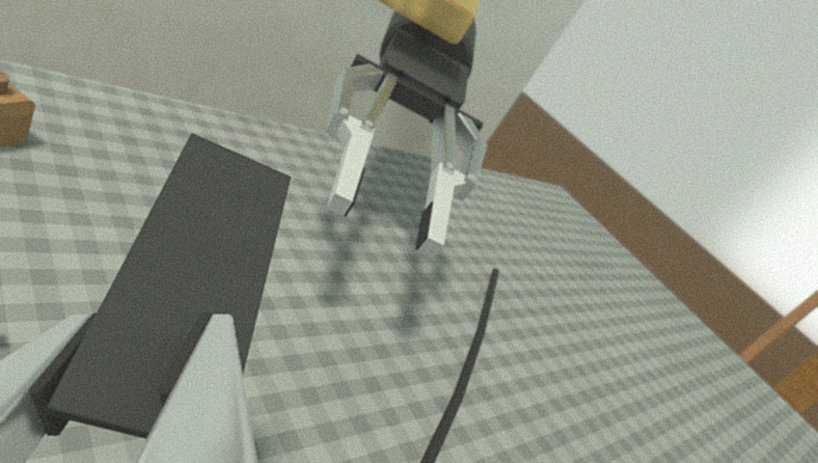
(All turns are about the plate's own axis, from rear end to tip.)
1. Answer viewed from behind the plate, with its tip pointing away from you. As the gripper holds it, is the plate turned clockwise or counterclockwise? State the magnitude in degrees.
31° clockwise

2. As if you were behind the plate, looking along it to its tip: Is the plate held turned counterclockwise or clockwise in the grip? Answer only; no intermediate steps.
Clockwise

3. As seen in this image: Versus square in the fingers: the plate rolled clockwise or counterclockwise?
Clockwise
